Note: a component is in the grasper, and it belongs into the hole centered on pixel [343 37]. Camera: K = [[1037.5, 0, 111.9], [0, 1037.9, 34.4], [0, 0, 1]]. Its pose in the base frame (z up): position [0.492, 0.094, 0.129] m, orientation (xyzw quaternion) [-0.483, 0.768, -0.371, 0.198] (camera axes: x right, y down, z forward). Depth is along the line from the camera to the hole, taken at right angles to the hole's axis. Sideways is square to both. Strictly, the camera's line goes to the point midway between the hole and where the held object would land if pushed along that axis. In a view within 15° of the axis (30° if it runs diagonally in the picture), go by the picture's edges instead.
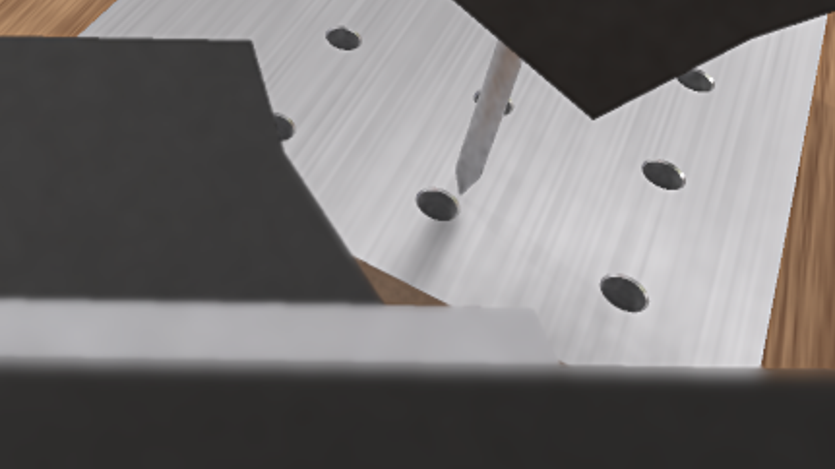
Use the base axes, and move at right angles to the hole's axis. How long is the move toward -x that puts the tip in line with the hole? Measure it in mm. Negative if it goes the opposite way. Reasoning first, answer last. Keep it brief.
Move to the right ≈ -20.8 mm, along [-0.77, -0.63, 0.00]
Move further from the camera ≈ 23.6 mm, along [0.63, -0.77, 0.00]
x: -20.8 × -0.77 + 23.6 × 0.63 = 30.9 mm
=> -30.9
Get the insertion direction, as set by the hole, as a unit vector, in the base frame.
[0.00, 0.00, -1.00]
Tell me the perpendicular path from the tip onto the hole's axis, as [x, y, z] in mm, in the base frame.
[31.1, -5.1, 0.0]
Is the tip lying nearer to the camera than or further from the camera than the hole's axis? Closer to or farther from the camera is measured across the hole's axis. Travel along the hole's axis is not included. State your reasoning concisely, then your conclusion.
Tip at (460, 193), hole at (343, 37)
Gap along the axis ≈ 0.5 mm
Pushed straight in, it lands at (459, 196)
Its miss has a component of 114.3 px nearer to the camera
Scale that way ≈ 4.83 px/mm
Offset = 114.3 / 4.83 = 23.7 mm
=> nearer
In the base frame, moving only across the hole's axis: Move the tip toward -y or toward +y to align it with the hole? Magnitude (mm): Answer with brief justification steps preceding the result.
Move to the right ≈ -20.8 mm, along [-0.77, -0.63, 0.00]
Move further from the camera ≈ 23.6 mm, along [0.63, -0.77, 0.00]
y: -20.8 × -0.63 + 23.6 × -0.77 = -5.1 mm
=> 5.1 mm -y
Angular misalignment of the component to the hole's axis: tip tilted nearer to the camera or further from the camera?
further
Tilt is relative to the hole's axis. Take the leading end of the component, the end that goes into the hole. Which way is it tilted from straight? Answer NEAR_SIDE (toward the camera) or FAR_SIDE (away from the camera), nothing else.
FAR_SIDE
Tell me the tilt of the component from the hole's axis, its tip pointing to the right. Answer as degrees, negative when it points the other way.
+3
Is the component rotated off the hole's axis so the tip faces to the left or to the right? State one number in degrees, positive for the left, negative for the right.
-3
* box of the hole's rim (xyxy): [327, 27, 360, 48]
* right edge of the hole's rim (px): (359, 42)
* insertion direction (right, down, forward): [-0.05, 0.76, 0.65]
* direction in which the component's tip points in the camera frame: [0.04, 0.69, 0.72]
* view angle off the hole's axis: 52 deg
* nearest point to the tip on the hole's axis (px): (344, 35)
